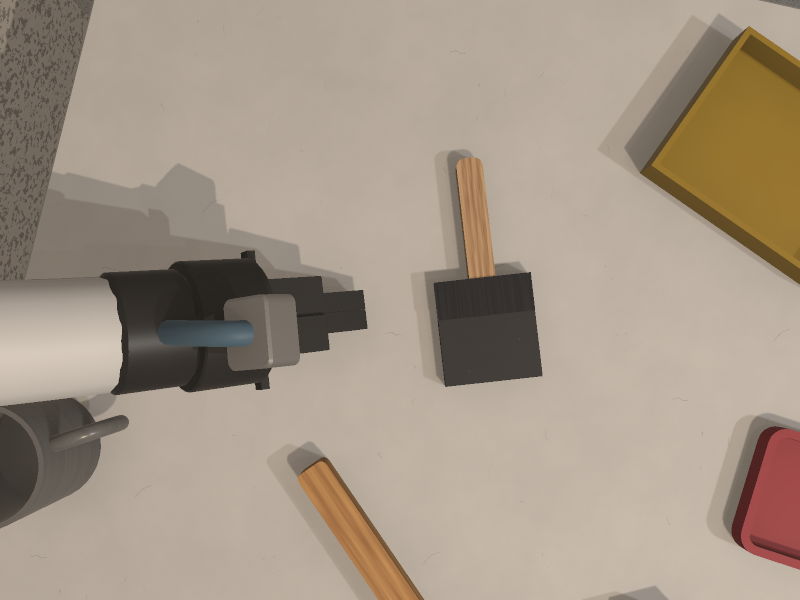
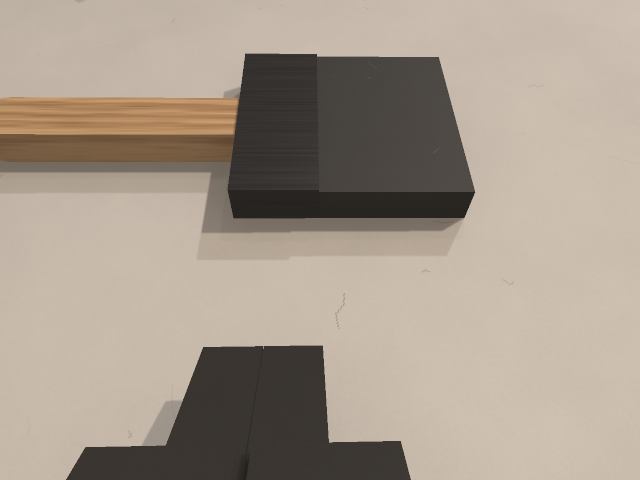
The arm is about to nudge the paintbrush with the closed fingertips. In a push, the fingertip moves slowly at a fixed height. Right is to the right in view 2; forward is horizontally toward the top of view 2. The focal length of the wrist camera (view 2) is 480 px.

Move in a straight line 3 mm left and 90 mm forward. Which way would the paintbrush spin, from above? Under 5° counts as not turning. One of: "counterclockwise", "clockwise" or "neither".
neither

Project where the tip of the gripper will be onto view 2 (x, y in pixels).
(274, 116)

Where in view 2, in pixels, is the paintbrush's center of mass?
(274, 129)

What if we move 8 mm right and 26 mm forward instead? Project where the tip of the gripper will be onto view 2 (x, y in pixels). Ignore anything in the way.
(303, 279)
